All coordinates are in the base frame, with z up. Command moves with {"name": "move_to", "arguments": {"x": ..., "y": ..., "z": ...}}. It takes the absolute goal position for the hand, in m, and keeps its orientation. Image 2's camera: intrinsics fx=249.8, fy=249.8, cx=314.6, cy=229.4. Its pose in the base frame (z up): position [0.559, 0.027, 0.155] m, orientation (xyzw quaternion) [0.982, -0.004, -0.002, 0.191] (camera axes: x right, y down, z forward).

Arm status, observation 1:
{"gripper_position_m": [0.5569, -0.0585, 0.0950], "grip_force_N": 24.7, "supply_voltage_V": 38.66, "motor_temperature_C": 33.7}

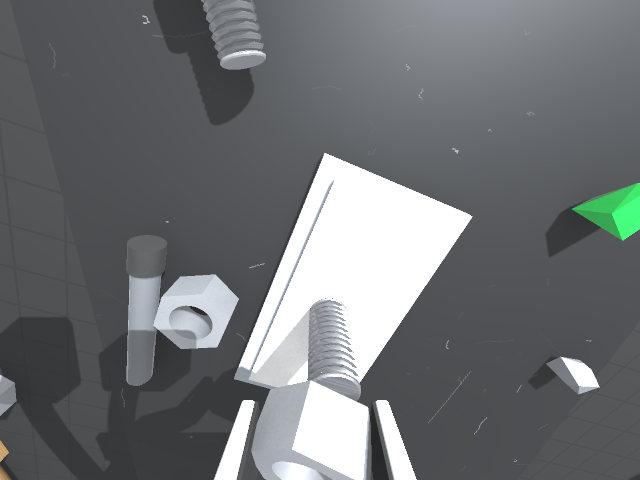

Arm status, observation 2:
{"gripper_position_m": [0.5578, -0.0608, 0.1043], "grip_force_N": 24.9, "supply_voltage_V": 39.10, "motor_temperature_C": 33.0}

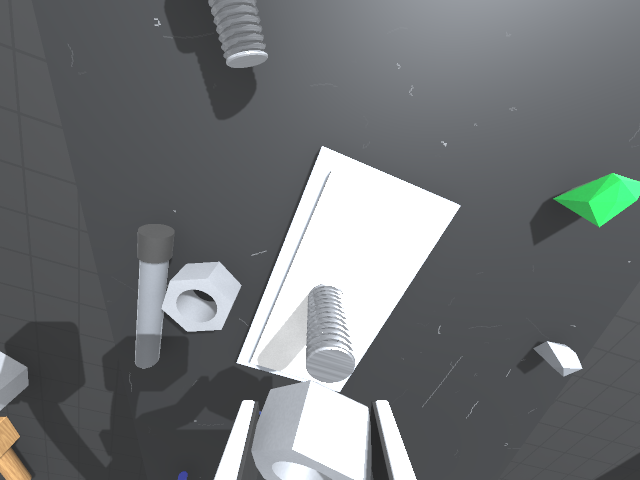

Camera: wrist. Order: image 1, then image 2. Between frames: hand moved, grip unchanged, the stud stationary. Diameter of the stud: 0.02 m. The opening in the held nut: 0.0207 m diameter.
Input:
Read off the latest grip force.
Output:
24.9 N

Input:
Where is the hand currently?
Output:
[0.5578, -0.0608, 0.1043]
